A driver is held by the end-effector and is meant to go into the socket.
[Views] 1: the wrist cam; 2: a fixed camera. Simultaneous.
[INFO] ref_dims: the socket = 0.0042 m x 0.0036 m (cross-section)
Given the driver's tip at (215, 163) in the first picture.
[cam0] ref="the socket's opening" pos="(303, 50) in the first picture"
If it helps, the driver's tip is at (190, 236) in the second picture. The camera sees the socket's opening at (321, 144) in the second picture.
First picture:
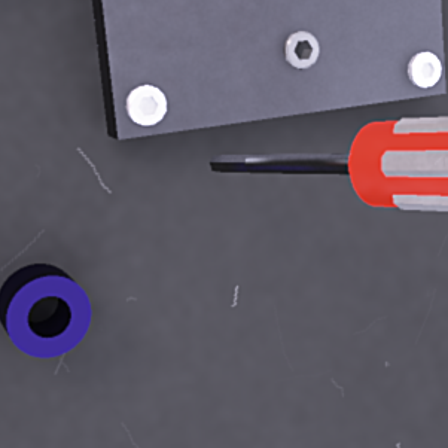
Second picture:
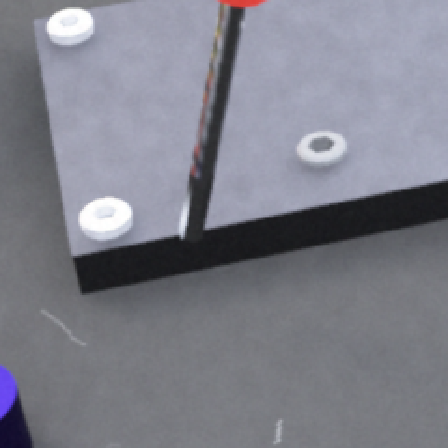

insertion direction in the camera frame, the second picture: [0.07, 0.74, 0.66]
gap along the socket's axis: 3 mm
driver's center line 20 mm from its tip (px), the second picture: (214, 106)

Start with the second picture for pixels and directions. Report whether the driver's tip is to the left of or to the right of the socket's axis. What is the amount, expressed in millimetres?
left, 20 mm

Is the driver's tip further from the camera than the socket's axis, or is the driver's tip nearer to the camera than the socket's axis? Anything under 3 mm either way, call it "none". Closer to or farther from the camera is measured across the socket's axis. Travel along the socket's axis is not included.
nearer

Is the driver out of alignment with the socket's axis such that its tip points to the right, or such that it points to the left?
left

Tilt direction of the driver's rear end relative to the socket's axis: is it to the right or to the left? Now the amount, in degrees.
right, 18.3°
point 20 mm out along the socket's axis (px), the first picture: (354, 52)
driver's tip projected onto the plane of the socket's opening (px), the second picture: (194, 253)

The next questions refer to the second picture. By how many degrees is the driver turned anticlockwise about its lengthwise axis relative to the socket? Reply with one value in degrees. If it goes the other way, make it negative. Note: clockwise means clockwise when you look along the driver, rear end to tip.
-18.0

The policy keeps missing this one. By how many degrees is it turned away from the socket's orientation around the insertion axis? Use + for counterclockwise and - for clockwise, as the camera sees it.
-18.0°
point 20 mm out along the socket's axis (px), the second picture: (303, 26)

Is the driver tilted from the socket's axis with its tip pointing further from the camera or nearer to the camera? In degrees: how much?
nearer, 5.1°

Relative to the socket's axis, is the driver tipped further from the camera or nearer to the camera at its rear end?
further
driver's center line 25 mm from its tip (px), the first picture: (312, 163)
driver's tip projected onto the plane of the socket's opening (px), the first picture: (210, 161)
